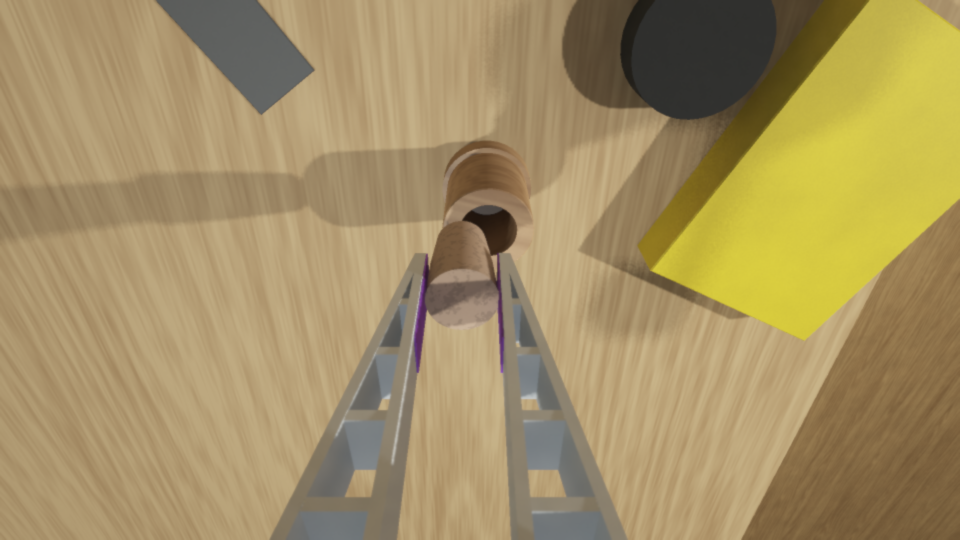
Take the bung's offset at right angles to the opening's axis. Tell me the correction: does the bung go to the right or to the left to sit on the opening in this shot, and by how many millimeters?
To the right, 10 millimeters
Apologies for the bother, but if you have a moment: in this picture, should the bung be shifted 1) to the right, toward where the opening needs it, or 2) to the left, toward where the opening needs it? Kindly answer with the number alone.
1
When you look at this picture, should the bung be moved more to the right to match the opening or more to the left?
right
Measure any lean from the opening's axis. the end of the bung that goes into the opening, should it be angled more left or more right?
right
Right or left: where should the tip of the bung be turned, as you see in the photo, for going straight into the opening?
right
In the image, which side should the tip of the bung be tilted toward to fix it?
Right
